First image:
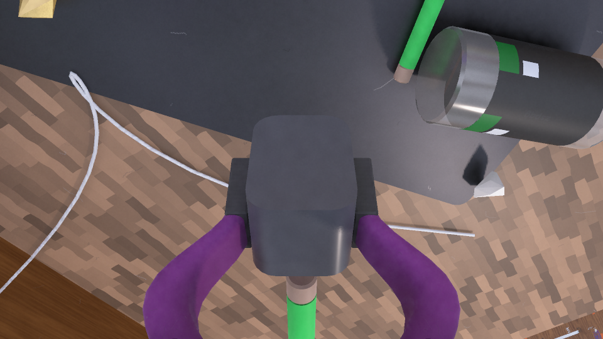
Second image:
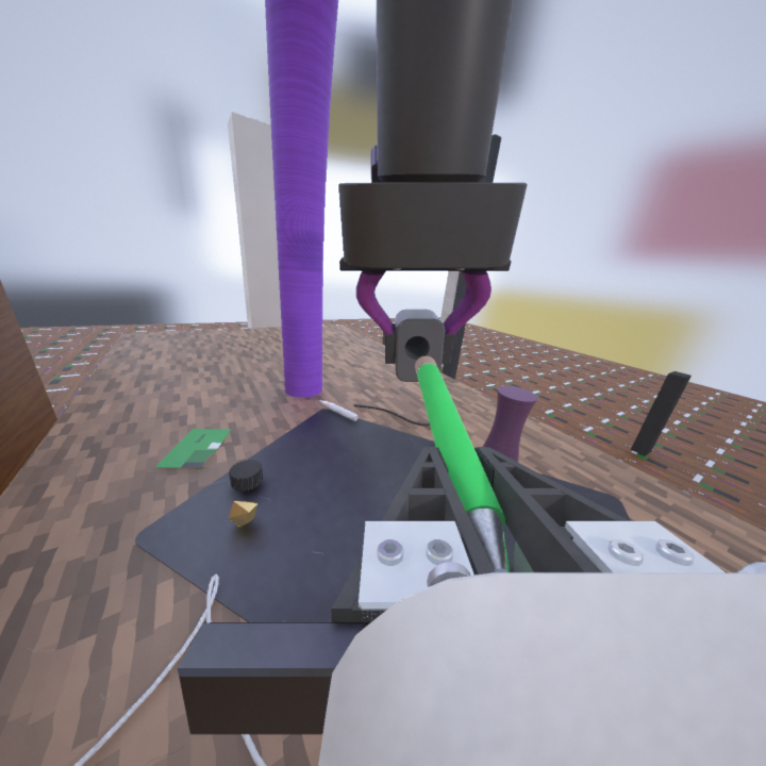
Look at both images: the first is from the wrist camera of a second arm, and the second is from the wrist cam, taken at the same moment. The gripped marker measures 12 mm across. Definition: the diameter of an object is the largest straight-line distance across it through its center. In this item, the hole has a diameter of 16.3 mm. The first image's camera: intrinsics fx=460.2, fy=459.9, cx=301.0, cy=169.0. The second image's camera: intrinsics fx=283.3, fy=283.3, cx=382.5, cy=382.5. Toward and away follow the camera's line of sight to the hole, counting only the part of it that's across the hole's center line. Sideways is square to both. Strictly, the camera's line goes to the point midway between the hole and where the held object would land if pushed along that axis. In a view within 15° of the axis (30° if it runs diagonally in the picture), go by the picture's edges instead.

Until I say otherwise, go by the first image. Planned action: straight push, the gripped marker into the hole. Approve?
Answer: Not yet. Shift the gripped marker 2 mm left. Then slide it straight in.
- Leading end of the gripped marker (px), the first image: [301, 274]
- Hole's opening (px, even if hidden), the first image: [296, 232]
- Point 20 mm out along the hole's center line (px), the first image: [296, 267]
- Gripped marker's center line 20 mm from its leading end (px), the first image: [301, 303]
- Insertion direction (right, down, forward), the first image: [0.00, -0.75, -0.66]
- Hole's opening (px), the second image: [417, 347]
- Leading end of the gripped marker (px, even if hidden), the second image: [425, 365]
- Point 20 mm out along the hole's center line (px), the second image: [420, 358]
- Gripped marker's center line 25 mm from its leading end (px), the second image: [431, 384]
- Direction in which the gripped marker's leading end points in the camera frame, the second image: [0.00, -0.44, 0.90]
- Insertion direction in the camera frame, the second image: [0.00, -0.44, 0.90]
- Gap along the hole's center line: 26 mm
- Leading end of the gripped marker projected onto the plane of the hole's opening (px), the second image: [419, 350]
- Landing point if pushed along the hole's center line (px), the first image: [301, 228]
